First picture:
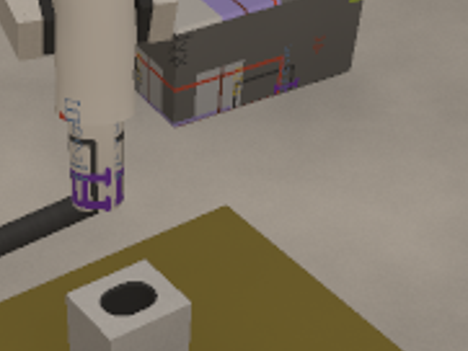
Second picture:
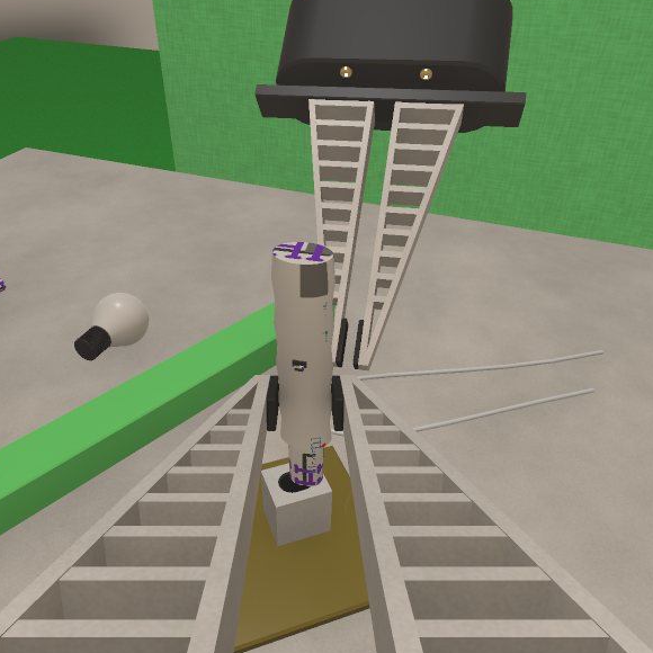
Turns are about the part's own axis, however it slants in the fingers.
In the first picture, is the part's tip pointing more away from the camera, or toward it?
Away
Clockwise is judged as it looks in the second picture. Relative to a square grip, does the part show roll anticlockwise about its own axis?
No
